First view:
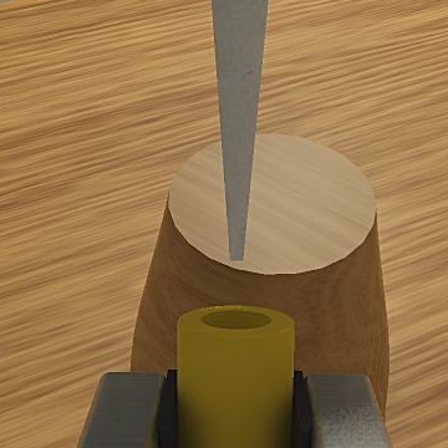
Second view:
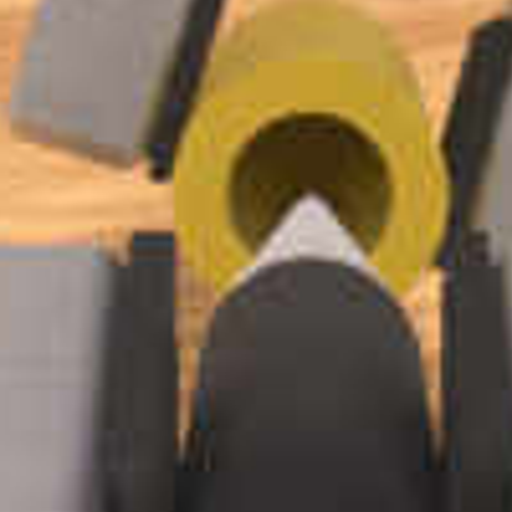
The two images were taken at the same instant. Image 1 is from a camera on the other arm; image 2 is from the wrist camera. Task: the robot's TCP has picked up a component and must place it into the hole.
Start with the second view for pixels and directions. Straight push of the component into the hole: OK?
Yes. It's lined up and straight, so slide it straight in.
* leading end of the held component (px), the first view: (236, 259)
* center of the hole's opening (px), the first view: (235, 319)
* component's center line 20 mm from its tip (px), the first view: (238, 133)
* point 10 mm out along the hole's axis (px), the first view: (236, 258)
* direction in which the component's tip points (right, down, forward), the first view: [-0.01, 0.99, 0.16]
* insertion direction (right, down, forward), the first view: [-0.01, 0.99, 0.16]
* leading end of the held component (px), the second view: (310, 214)
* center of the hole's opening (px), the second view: (309, 195)
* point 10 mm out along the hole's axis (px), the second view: (309, 215)
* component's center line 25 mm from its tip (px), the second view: (310, 275)
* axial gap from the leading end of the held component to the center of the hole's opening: 9.8 mm
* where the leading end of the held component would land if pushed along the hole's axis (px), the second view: (310, 194)
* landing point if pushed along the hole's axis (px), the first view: (235, 319)
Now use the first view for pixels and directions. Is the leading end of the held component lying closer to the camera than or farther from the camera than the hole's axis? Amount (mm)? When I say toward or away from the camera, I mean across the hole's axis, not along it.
0.1 mm closer
